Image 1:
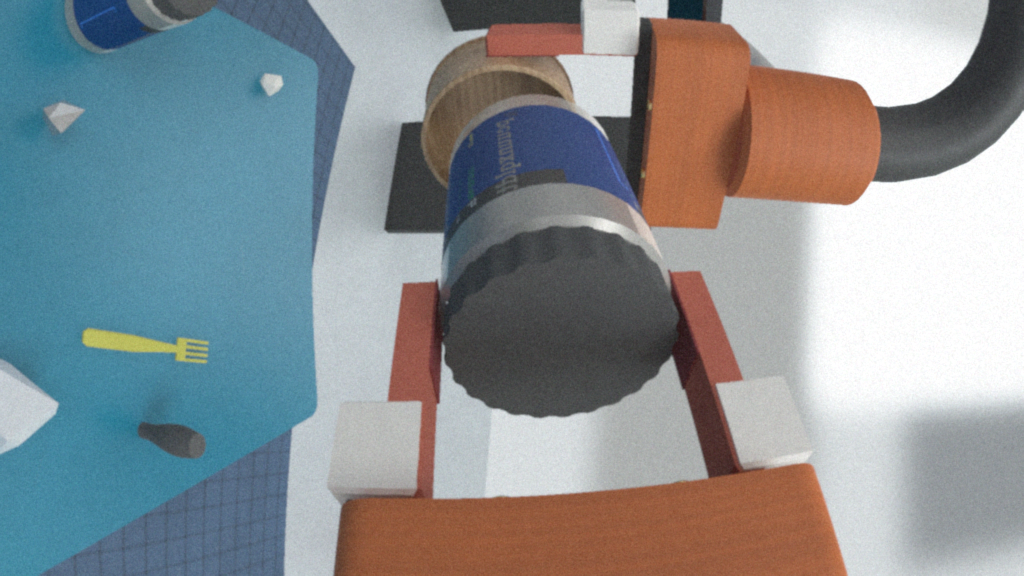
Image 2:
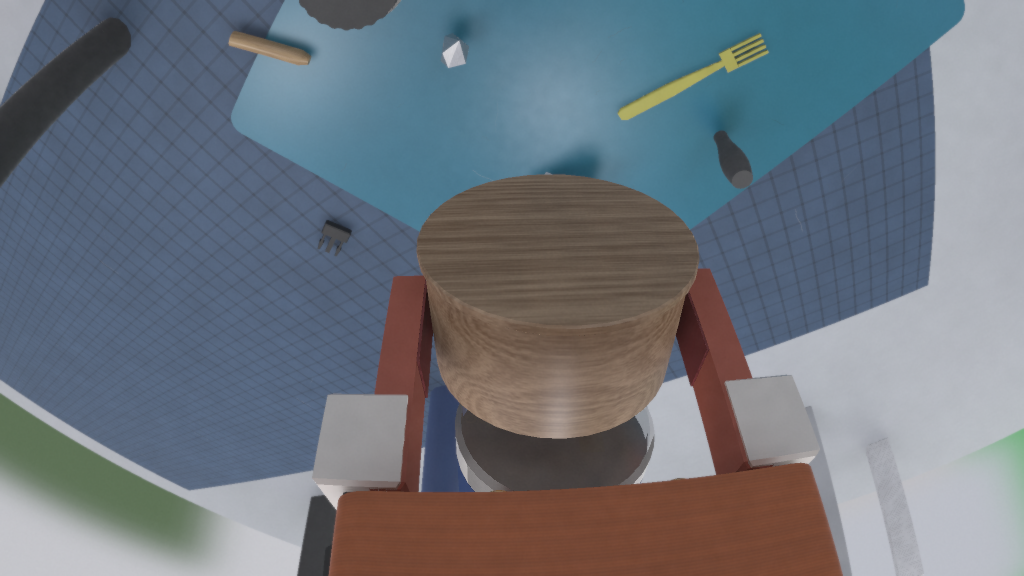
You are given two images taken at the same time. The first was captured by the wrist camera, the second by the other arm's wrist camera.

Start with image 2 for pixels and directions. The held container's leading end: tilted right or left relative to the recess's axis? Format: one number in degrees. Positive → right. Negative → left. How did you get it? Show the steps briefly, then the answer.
Leading end at (556, 418)
30 mm back along its center line: (548, 470)
If it were straight, that would be at (551, 469)
The difference has a component of 3.6 px left
At about 2.75 px/mm, that's 3.6 / 2.75 = 1.3 mm
Its rear end leans asin(1.3 / 30) = 2° that way, so its leading end points right
Answer: 2

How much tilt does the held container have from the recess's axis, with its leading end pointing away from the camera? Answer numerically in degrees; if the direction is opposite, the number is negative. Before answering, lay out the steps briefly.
Leading end at (556, 418)
30 mm back along its center line: (548, 470)
If it were straight, that would be at (551, 469)
The difference has a component of 1.2 px closer to the camera
At about 2.26 px/mm, that's 1.2 / 2.26 = 0.5 mm
Its rear end leans asin(0.5 / 30) = 1° that way, so its leading end points farther from the camera
Answer: 1

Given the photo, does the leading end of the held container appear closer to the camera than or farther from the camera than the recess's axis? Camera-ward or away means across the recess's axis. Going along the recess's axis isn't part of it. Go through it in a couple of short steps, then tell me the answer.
Image 2: leading end at (556, 418), recess at (552, 346)
Image 1: leading end at (531, 168), recess at (502, 141)
Let g be the gap along the axis, d the offset away from image 2's camera, and s the offset to the right in image 2
s ≈ 3.0 mm
In image 2 it looks 23.4 mm out along the axis: 0.73 g - 0.69 d + 0.01 s = 23.4
In image 1 it looks 10.9 mm across the axis (right is positive): -0.99 d + 0.15 s = 10.9
Solving: g = 22.0 mm, d = -10.6 mm
Answer: closer

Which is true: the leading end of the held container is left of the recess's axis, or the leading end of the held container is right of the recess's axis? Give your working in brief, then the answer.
Leading end at (556, 418), recess at (552, 346)
Gap along the axis ≈ 22.1 mm
Pushed straight in, it lands at (560, 371)
Its miss has a component of 9.9 px right
Scale that way ≈ 3.34 px/mm
Offset = 9.9 / 3.34 = 3.0 mm
Answer: right

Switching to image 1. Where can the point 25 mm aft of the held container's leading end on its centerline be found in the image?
(537, 201)

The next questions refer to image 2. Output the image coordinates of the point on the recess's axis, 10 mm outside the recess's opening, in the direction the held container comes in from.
(551, 368)

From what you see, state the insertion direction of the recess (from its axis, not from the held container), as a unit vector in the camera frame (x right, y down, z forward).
[-0.02, -0.80, -0.60]

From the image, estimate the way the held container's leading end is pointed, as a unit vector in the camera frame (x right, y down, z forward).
[0.03, -0.81, -0.59]

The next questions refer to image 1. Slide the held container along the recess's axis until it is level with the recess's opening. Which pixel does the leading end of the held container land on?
(527, 142)
